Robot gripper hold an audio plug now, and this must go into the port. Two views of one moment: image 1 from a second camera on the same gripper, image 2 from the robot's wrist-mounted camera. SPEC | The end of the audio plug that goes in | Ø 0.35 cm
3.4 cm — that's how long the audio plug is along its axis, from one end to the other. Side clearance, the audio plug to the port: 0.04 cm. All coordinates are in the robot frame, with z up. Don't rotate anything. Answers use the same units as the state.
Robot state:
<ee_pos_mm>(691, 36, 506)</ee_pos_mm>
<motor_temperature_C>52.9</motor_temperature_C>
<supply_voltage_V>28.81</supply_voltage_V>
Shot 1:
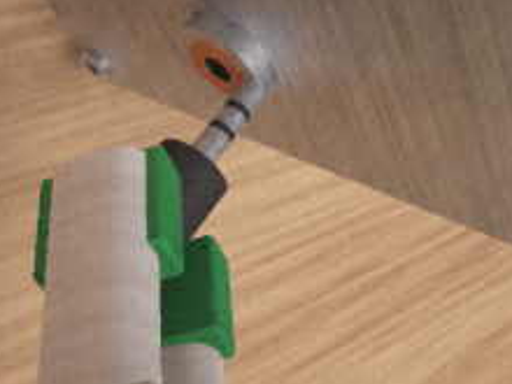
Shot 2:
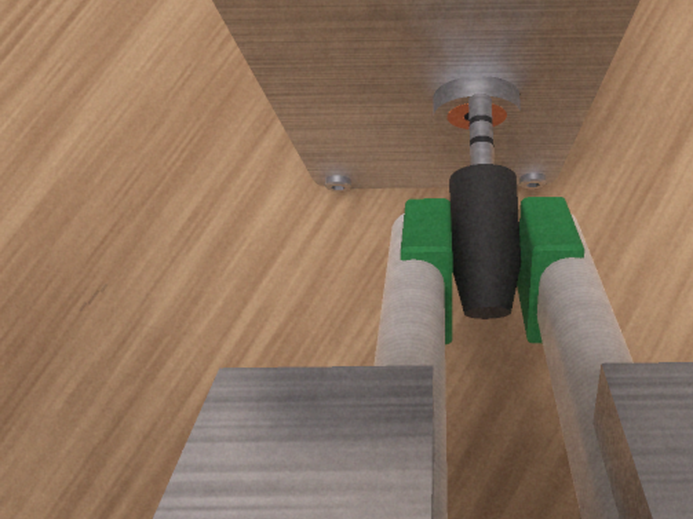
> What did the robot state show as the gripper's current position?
(691, 36, 506)
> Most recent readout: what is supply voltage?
28.81 V
